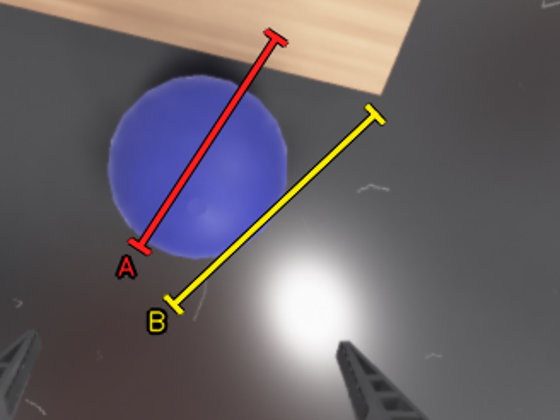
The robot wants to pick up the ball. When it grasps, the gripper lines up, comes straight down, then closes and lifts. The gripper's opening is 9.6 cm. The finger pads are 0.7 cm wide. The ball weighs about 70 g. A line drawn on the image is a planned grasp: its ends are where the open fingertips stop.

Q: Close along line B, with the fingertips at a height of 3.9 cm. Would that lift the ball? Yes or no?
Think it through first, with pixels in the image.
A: Open fingertips: (173, 304) and (375, 114)
Way in: clear.
The fingers overlap it by 1.0 cm from their tips.
They meet a corner or a slope.
That's too steep for friction to hold.
Answer: No
